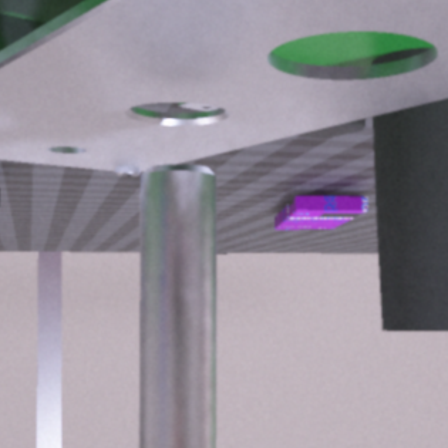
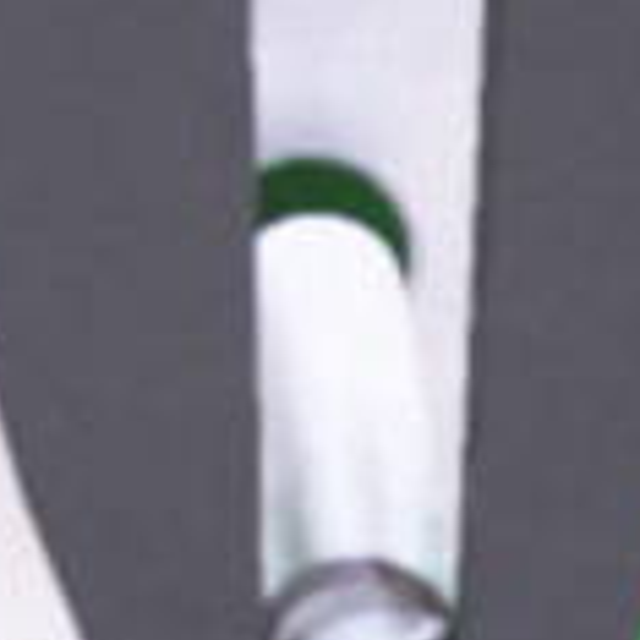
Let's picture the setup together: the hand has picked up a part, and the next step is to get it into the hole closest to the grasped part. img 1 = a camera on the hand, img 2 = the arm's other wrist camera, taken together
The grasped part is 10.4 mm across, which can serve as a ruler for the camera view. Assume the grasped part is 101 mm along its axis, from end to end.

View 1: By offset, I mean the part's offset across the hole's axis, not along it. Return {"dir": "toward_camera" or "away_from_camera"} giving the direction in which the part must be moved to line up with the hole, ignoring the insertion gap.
{"dir": "away_from_camera"}
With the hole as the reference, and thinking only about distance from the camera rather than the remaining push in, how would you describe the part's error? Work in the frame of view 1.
Closer to the camera than the target
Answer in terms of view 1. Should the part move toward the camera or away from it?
away
